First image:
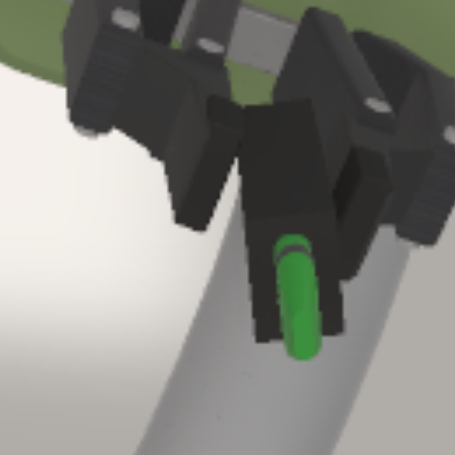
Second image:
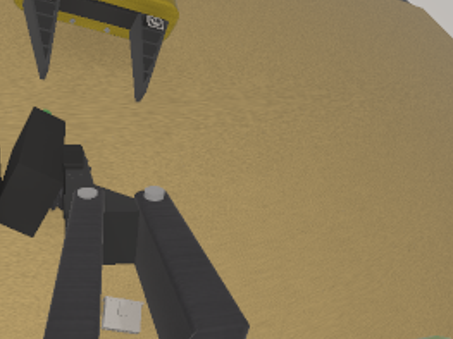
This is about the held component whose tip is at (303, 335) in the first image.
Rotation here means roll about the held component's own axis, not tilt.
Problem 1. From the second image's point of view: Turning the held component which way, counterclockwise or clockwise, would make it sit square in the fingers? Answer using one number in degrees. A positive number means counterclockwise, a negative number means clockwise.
27
